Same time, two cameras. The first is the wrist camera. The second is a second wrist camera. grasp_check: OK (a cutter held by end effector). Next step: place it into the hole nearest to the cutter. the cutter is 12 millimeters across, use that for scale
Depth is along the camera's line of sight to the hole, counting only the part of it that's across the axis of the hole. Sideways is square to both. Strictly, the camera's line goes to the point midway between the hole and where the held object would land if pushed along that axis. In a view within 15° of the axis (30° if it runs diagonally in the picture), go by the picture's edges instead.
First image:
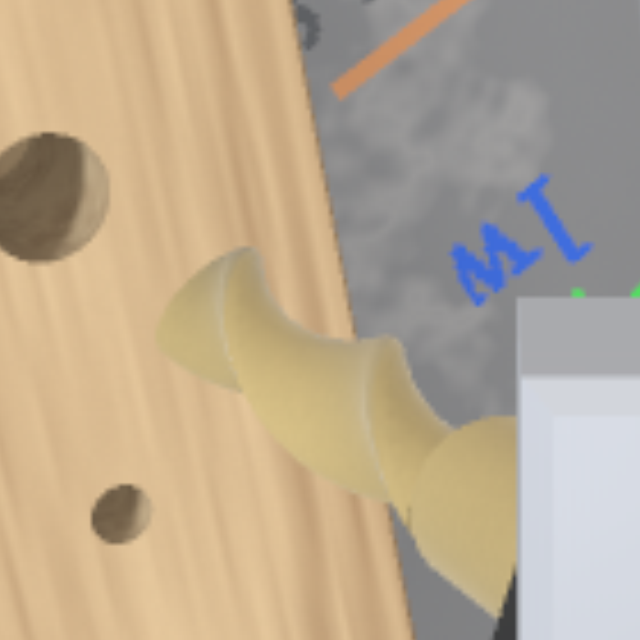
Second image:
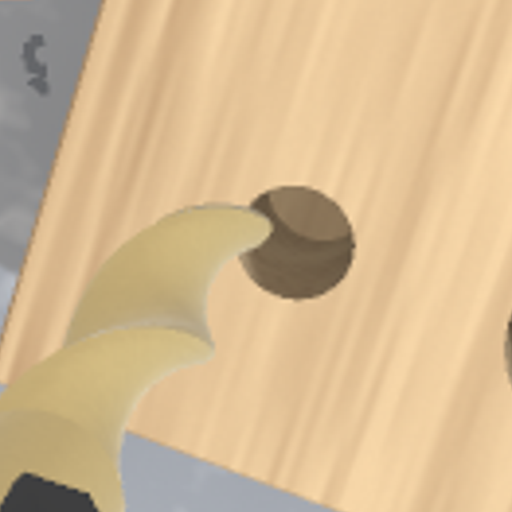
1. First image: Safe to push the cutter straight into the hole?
No. Tilt the cutter's back end 5° down in the image, pivoting on its leading end. Shift the cutter 7.6 mm left and 3.5 mm up in the image. Then guide it straight in.
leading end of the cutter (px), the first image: [208, 300]
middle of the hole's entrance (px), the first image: [45, 198]
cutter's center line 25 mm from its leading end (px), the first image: [317, 377]
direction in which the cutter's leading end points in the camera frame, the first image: [-0.42, -0.25, 0.87]
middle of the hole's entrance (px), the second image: [294, 243]
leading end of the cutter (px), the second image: [209, 231]
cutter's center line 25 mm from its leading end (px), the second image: [147, 325]
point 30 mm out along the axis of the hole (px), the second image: [253, 326]
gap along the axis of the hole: 22.4 mm
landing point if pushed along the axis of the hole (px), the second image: [245, 179]
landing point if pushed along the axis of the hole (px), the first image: [127, 223]
